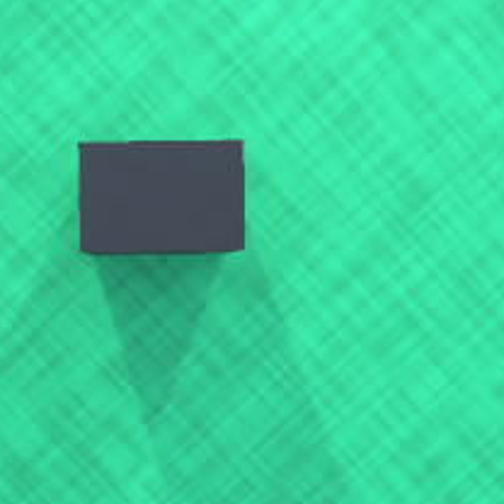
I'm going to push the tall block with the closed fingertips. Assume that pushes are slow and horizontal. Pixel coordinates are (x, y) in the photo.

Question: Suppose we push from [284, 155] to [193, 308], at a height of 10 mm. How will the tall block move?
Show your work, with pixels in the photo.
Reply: In the photo, it goes mostly down.
The center of mass is at [159, 203]. Projected to the push's height, it's at [158, 208].
The push's line passes right of the center of mass.
Pushing down, right of the center of mass, turns it clockwise.
Answer: It slides, and turns clockwise by about 25° (seen from above).
